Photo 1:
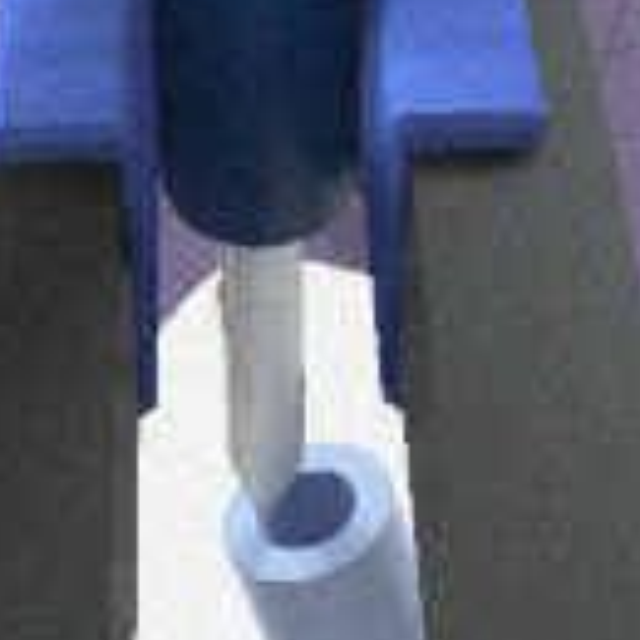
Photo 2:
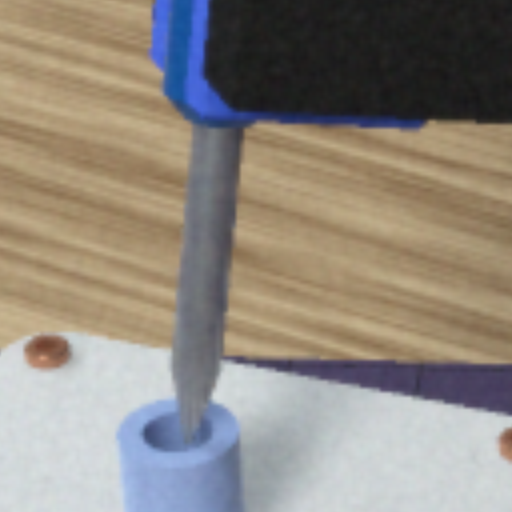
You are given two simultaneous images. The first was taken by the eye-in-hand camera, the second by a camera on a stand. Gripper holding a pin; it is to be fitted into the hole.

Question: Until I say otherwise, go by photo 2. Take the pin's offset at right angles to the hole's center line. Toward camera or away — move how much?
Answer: 2.1 mm away from the camera.
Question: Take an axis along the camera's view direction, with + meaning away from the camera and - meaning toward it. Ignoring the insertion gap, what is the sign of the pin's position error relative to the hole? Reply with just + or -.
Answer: -
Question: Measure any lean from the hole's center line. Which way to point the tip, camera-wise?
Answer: Away from the camera.
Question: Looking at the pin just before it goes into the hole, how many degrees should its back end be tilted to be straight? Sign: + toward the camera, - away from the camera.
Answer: +17°
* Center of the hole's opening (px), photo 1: (306, 509)
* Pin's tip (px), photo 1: (267, 520)
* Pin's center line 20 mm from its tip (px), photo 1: (262, 287)
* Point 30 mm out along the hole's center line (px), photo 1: (139, 73)
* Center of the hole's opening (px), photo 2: (177, 431)
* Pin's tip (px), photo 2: (188, 443)
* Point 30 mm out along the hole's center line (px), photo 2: (149, 112)
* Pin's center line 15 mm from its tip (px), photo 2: (205, 263)
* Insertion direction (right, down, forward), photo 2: [0.07, 0.90, 0.42]
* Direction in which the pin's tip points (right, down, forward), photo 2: [-0.09, 0.99, 0.13]
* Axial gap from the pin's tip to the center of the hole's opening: 0.03 cm
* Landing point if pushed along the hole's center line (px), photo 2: (188, 445)
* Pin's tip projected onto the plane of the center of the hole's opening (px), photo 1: (268, 524)
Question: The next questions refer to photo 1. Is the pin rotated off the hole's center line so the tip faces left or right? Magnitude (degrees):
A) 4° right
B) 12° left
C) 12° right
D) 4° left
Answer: B
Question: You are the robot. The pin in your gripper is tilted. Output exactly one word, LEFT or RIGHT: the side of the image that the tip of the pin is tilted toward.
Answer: LEFT
